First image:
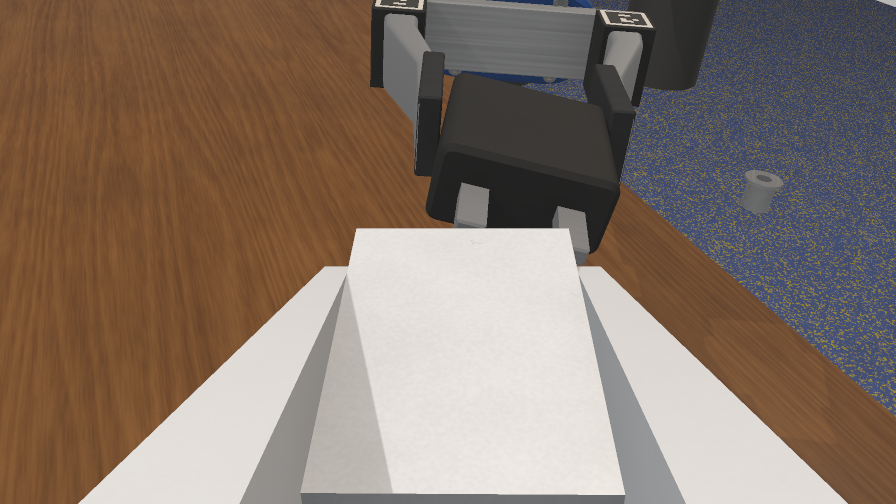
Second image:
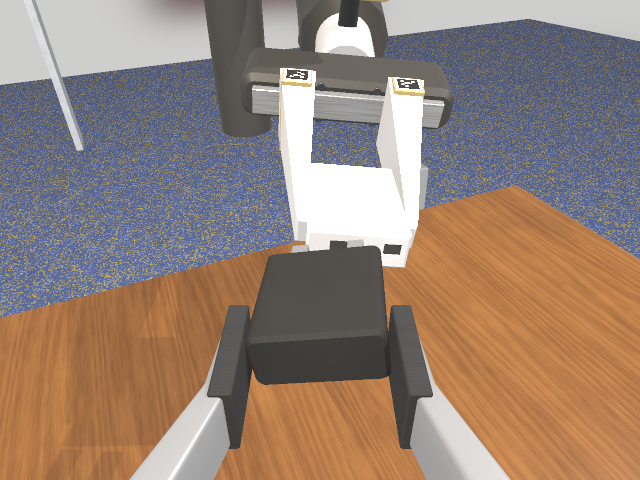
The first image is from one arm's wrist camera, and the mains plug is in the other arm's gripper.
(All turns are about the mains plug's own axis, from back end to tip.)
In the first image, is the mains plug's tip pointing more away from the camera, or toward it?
toward

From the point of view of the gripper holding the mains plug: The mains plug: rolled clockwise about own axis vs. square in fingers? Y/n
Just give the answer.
no

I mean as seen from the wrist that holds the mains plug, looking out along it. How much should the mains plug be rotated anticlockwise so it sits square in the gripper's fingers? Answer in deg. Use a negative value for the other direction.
-9

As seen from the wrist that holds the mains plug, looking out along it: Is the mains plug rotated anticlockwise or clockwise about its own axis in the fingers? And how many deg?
9° anticlockwise
